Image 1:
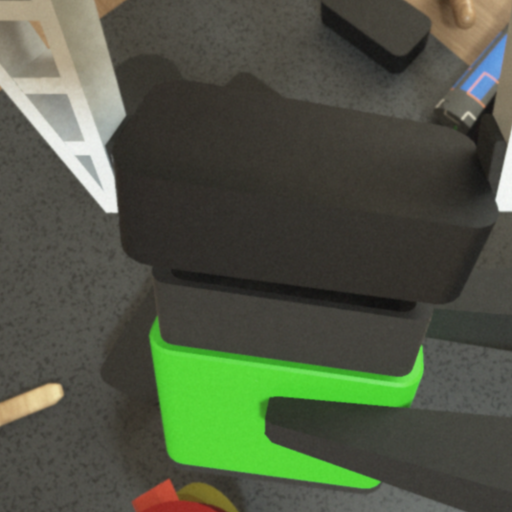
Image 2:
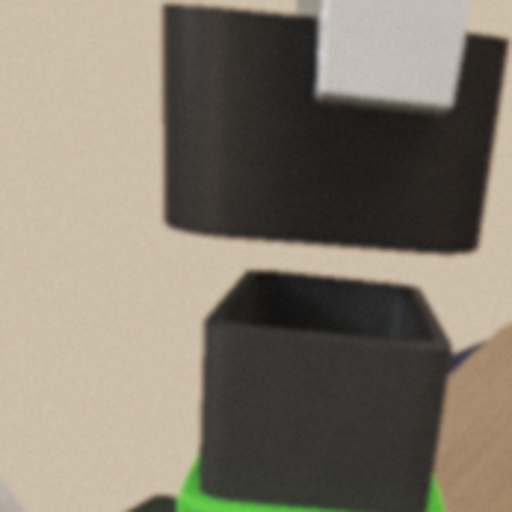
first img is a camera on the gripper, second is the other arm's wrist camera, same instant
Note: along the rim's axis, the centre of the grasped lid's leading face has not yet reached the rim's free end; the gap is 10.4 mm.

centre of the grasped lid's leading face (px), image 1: (302, 227)
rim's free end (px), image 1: (300, 256)
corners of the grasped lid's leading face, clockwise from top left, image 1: (161, 156), (443, 201), (468, 309), (109, 261)
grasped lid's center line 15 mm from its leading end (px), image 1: (314, 160)
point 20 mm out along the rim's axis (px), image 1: (309, 175)
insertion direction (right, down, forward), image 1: [-0.14, 0.77, 0.63]
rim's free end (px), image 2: (331, 301)
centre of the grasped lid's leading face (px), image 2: (313, 207)
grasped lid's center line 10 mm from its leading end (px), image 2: (319, 112)
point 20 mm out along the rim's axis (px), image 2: (348, 119)
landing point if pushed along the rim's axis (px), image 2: (305, 298)
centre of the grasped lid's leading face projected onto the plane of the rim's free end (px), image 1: (298, 267)
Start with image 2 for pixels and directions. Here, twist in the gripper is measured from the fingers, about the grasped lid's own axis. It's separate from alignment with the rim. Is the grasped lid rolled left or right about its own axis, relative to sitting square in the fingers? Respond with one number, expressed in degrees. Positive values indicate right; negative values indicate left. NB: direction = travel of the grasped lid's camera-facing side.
0
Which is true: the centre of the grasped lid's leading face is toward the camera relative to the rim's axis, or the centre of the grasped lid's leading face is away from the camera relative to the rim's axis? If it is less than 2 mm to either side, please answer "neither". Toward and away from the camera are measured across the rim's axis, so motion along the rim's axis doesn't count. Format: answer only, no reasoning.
neither
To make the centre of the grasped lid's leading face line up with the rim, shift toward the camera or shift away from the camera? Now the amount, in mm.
toward, 0.1 mm
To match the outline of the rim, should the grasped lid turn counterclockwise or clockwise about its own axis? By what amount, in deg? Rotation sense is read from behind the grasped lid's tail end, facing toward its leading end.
clockwise, 4 degrees
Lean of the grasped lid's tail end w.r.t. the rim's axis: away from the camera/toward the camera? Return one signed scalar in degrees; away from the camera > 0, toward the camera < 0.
-3
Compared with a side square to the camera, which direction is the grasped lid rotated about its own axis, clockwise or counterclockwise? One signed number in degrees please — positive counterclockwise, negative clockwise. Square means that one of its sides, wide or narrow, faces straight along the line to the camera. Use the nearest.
3
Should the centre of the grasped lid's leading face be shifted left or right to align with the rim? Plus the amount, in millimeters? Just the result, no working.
right, 3.2 mm
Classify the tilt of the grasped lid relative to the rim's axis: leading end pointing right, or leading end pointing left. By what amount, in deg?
right, 1 degree
